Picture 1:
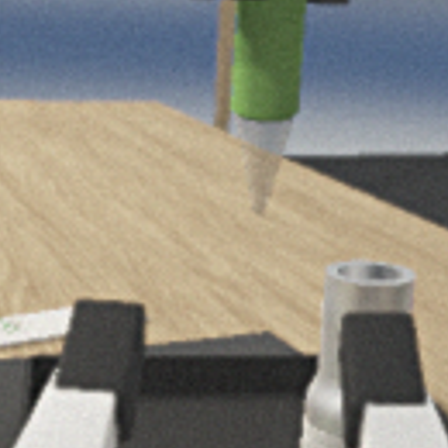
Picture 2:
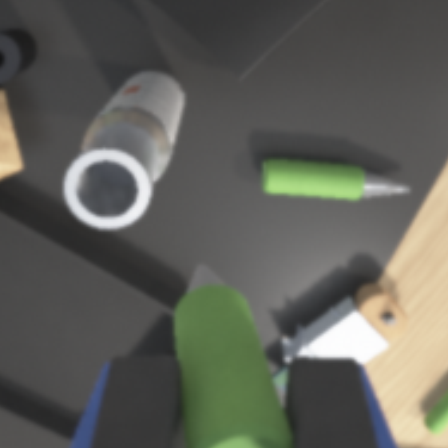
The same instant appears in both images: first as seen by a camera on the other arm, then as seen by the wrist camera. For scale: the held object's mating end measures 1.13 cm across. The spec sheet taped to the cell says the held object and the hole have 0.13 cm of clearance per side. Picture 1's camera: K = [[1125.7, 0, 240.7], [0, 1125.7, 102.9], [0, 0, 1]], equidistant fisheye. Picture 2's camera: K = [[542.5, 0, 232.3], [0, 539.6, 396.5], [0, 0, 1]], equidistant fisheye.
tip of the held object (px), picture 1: [258, 213]
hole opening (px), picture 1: [370, 272]
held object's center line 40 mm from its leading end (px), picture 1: [271, 13]
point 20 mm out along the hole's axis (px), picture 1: [377, 176]
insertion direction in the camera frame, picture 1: [-0.05, 0.99, 0.12]
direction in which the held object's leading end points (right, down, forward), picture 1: [-0.05, 0.96, 0.26]
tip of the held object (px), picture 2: [202, 269]
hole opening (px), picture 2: [106, 189]
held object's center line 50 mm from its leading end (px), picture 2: [235, 427]
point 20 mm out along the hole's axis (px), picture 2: [88, 229]
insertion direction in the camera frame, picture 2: [-0.03, -0.69, 0.73]
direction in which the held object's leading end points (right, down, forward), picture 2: [-0.13, -0.60, 0.79]
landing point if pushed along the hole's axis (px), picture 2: [203, 241]
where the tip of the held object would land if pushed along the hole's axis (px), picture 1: [255, 275]
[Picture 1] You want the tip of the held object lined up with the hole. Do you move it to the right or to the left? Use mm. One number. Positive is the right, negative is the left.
23
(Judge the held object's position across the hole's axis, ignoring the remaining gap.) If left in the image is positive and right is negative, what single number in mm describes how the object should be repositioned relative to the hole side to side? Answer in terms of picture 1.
-23 mm
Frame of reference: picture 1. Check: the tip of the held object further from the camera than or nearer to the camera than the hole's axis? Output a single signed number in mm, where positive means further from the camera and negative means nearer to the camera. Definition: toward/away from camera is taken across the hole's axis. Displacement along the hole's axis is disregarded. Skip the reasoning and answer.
-7
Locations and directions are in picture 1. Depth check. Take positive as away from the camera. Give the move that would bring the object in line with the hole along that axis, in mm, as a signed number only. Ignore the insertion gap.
+7
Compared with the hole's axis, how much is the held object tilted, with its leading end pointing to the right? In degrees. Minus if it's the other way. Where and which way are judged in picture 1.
-1
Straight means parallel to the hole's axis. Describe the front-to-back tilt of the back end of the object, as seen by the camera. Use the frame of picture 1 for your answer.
Leaning toward the camera
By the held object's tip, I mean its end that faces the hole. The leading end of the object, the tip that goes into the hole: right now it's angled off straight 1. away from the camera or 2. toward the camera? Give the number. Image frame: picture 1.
1
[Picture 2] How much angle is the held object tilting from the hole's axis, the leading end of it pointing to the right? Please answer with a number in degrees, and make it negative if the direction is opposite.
-4
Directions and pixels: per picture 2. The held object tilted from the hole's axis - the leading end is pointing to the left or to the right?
left
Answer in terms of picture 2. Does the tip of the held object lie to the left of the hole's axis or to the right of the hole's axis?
right
